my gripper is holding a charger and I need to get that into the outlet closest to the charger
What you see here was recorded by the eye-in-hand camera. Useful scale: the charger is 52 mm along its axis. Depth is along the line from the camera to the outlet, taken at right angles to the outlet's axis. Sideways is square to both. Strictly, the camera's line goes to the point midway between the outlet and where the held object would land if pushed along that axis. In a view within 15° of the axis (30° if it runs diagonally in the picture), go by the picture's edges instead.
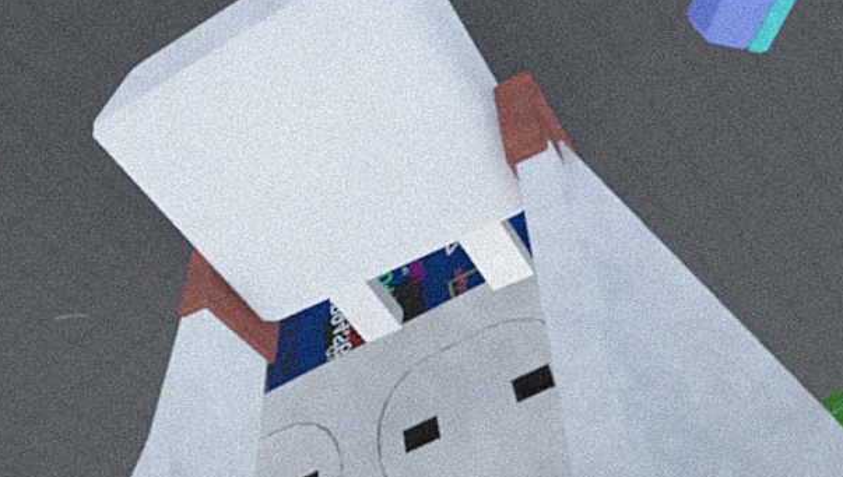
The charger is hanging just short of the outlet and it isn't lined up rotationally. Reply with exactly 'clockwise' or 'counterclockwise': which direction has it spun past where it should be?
clockwise
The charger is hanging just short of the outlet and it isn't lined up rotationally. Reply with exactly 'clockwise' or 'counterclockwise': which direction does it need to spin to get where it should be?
counterclockwise
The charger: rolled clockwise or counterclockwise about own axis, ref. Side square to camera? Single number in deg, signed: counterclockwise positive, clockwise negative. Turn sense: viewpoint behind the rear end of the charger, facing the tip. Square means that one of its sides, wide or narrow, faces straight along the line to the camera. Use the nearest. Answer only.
-23.5
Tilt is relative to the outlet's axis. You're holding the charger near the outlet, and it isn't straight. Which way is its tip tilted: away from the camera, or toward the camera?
toward
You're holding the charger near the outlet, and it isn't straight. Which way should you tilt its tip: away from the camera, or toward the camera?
away
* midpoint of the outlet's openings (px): (475, 409)
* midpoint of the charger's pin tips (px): (448, 302)
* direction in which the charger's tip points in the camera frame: [0.54, 0.70, 0.47]
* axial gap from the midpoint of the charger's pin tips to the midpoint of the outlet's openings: 26 mm
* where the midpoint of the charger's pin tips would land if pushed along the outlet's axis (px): (521, 388)
